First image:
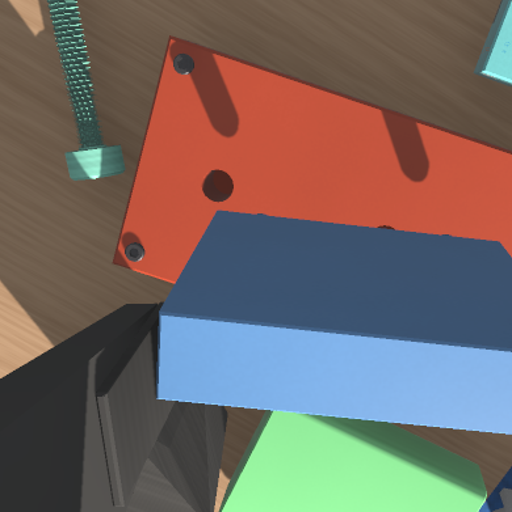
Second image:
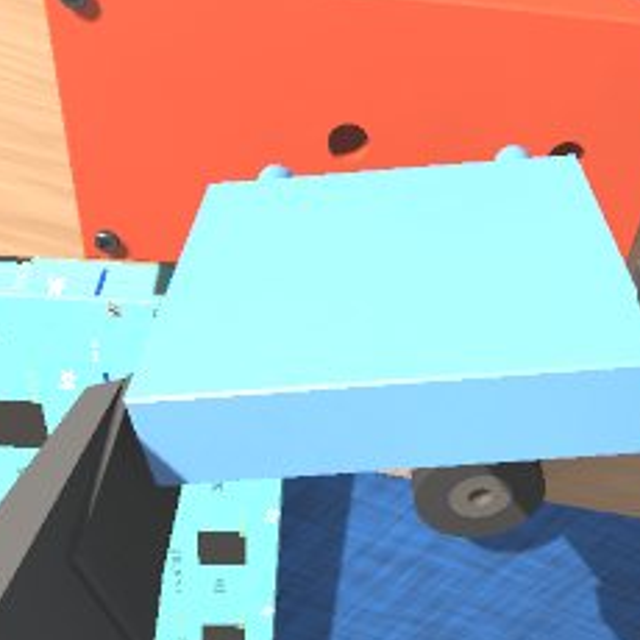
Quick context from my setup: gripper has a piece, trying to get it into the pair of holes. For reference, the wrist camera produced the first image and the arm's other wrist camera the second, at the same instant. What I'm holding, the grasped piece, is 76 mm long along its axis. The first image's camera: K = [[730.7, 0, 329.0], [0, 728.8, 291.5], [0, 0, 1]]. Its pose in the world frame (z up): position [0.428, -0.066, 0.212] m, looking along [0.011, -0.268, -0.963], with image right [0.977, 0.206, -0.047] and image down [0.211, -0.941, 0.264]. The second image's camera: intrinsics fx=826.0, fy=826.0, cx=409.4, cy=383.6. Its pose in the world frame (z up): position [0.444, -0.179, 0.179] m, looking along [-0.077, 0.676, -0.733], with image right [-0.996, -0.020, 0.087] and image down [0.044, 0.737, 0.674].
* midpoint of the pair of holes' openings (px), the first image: [301, 213]
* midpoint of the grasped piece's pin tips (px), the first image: [353, 237]
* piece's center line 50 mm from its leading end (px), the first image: [362, 313]
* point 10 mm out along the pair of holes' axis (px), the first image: [298, 220]
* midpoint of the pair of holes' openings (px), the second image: [459, 152]
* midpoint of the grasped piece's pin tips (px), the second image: [394, 172]
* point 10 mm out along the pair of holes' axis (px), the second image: [466, 175]
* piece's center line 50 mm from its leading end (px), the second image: [396, 311]
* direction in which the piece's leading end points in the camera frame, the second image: [-0.02, -0.61, 0.79]
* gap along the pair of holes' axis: 10 mm
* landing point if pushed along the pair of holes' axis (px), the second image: [390, 147]
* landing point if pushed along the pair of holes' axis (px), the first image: [353, 229]

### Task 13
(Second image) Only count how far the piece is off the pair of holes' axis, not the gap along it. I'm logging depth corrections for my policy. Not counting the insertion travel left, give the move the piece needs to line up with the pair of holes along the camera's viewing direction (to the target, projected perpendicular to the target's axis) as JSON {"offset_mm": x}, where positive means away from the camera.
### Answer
{"offset_mm": 4}

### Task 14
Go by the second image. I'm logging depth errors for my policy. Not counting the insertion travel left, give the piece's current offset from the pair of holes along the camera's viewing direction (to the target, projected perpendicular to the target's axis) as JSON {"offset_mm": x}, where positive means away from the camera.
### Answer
{"offset_mm": -4}

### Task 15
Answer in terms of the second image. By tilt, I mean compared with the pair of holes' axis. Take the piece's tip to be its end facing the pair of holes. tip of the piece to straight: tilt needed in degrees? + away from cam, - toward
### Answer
-5.4°

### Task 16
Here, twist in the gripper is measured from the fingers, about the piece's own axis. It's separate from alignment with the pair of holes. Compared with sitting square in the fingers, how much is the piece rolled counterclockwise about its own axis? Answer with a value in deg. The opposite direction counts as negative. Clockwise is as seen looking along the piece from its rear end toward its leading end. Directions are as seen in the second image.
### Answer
-8.2

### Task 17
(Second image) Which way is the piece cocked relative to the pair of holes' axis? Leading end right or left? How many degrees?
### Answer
right, 2.7 degrees

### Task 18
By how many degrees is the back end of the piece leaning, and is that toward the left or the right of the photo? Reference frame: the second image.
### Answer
2.7°, toward the left.

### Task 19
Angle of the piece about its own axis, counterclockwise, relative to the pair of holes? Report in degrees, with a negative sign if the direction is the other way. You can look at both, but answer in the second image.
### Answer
11.4

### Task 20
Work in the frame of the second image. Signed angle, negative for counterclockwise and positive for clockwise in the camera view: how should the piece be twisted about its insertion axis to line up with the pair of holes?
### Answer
11.4°

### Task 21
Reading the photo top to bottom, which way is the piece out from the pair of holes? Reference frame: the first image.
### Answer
Toward the bottom

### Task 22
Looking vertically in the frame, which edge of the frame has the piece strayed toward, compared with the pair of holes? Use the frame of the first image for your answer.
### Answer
The bottom edge

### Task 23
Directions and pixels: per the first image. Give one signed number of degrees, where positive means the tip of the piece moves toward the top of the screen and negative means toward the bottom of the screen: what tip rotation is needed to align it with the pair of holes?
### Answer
-5.3

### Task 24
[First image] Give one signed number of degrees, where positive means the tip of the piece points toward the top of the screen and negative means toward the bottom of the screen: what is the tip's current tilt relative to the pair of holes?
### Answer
5.3

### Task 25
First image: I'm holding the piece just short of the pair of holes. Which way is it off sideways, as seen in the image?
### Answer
Right.
